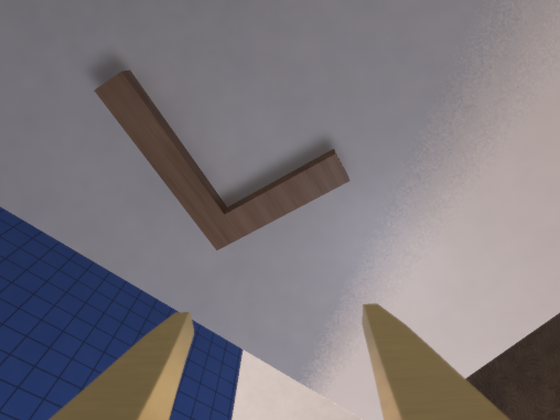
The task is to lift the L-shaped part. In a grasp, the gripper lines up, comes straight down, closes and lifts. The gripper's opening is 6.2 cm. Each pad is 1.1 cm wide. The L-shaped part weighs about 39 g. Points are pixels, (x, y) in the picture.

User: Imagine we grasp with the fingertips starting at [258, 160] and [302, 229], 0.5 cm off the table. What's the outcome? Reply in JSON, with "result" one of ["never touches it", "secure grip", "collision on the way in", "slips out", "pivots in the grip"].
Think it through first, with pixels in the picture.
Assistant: Way in: clear.
The fingers overlap it by 0.8 cm from their tips.
Width at the pads: 2.1 cm
Once gripped, the pads press on it head-on.
Weight: about 39 g
Center of mass: [222, 179], 4.3 cm horizontally from the middle of where it's gripped
The pads can hold that.
Answer: {"result": "secure grip"}
